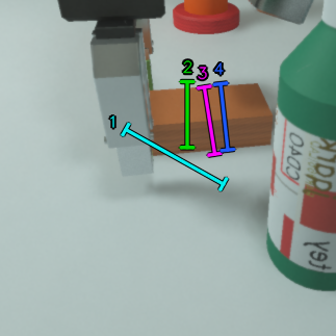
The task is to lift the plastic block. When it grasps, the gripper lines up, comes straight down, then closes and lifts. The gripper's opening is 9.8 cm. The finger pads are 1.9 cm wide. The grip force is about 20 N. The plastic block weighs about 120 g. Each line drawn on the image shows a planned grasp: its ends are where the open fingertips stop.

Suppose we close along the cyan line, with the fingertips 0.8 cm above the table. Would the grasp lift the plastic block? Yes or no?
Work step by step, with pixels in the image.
Open fingertips: (125, 129) and (223, 184)
Way in: clear.
The fingers overlap it by 1.9 cm from their tips.
They meet a corner or a slope.
That's too steep for friction to hold.
Answer: No
